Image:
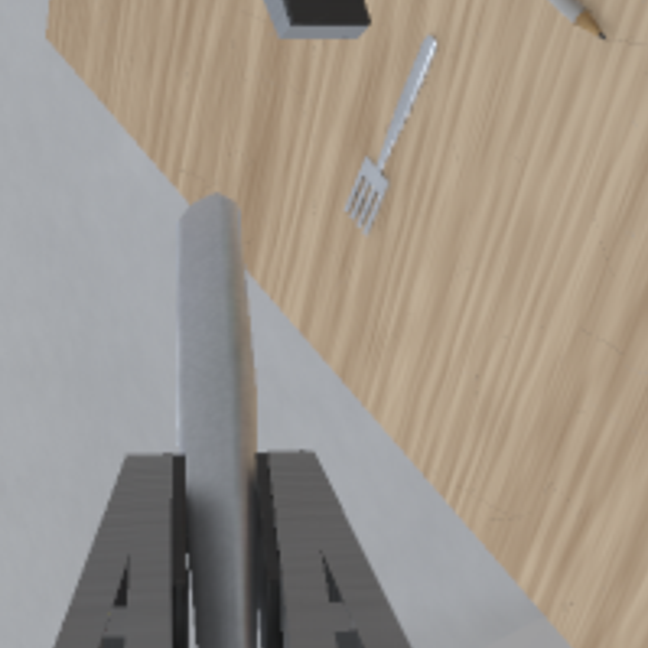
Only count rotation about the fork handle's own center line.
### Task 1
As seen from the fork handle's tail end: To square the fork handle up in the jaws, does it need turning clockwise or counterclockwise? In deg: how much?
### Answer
27° clockwise
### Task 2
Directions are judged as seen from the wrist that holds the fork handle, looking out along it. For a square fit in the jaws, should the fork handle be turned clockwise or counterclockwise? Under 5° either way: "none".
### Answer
Clockwise
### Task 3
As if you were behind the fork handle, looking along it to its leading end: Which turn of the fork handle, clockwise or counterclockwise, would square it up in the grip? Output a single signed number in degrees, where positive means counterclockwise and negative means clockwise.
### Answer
-27
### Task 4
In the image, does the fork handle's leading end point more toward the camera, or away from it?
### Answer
Away
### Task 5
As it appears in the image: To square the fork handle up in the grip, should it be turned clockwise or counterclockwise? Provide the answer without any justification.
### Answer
Clockwise
